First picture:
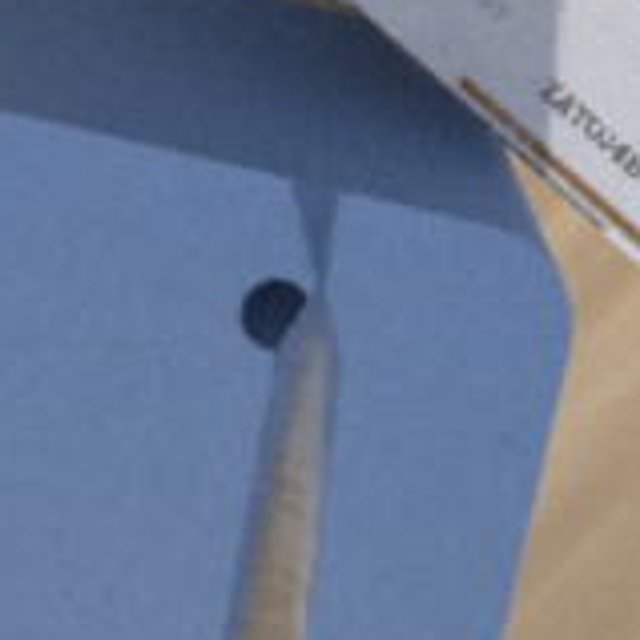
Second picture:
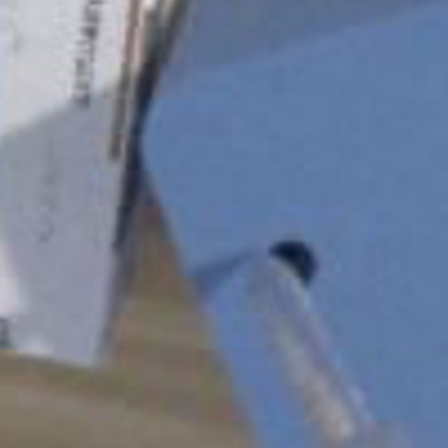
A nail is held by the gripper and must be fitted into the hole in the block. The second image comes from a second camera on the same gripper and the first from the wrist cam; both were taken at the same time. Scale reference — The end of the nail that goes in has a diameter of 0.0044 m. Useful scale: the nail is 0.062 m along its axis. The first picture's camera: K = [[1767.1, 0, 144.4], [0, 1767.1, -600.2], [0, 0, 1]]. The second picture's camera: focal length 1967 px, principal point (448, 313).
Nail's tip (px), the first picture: (321, 288)
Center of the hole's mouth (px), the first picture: (276, 314)
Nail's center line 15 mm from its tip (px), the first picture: (292, 469)
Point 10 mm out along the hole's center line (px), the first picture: (286, 400)
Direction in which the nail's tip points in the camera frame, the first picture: [0.21, -0.23, 0.95]
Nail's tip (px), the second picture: (255, 250)
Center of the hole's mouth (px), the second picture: (290, 265)
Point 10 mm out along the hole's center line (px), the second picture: (283, 311)
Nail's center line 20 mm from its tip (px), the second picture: (307, 355)
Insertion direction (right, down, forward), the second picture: [-0.01, -0.43, 0.90]
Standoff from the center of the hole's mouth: 0.2 mm
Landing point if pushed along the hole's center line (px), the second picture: (255, 249)
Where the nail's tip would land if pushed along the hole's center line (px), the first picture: (321, 287)

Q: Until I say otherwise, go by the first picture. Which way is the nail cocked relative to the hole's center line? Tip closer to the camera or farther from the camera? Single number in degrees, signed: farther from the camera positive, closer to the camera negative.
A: -11

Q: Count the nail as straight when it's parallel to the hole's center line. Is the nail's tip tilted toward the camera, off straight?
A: Yes.

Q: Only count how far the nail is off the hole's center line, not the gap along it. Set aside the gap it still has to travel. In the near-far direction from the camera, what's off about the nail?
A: It's too near the camera.

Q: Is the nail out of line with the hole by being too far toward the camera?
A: Yes

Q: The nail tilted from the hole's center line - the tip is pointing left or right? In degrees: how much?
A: 13° right

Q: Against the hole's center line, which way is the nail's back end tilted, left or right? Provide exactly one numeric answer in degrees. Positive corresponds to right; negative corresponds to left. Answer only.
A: -13
